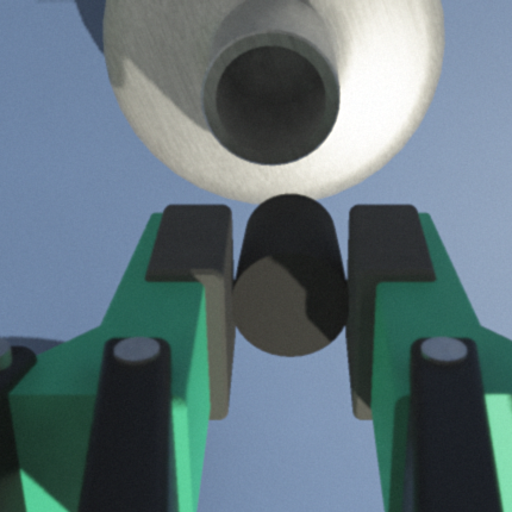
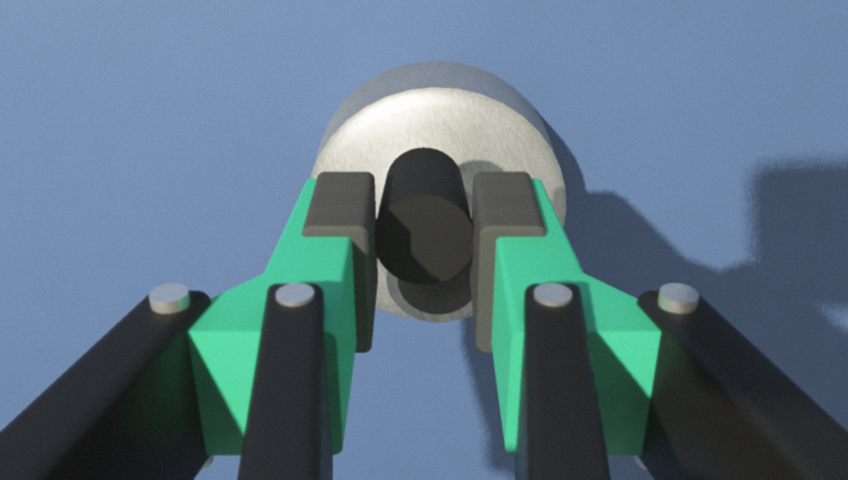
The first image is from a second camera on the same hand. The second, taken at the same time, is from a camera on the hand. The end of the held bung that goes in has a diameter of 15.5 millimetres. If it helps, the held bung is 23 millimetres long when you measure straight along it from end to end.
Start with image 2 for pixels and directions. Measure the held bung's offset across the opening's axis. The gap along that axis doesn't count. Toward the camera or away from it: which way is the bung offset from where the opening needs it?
Toward
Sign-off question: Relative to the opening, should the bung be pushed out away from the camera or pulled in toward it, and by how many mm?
Out away from the camera, 21.6 mm
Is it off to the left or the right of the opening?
left
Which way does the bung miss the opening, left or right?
left
